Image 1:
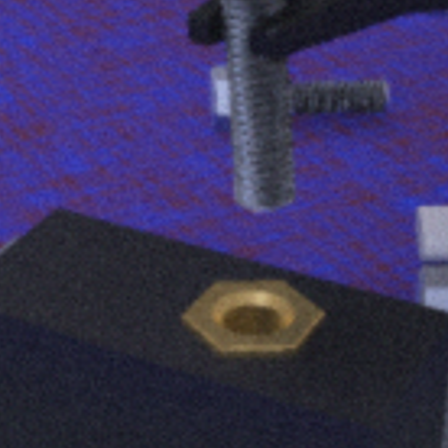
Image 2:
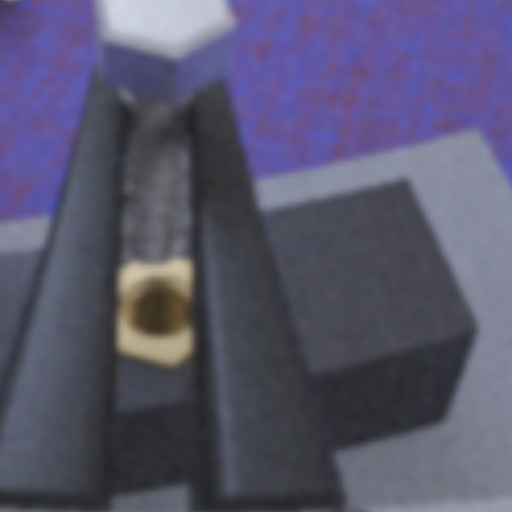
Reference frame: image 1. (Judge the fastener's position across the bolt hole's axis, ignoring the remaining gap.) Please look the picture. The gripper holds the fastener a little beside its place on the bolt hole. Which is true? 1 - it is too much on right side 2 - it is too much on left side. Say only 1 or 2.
1

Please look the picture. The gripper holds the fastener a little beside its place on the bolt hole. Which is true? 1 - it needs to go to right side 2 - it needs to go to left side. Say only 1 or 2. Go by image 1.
2

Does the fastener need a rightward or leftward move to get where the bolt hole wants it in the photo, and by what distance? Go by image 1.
Leftward, 2 mm

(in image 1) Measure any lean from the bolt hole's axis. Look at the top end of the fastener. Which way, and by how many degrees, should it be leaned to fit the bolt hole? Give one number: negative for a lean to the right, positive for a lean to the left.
-5°

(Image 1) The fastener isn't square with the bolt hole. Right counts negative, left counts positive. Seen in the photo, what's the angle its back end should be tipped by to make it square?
-5°

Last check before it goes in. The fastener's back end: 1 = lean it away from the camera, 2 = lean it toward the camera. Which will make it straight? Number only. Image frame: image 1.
2

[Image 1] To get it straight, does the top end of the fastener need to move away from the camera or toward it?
Toward

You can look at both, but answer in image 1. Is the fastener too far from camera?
Yes

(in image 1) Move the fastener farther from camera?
No

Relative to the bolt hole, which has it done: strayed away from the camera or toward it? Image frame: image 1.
away
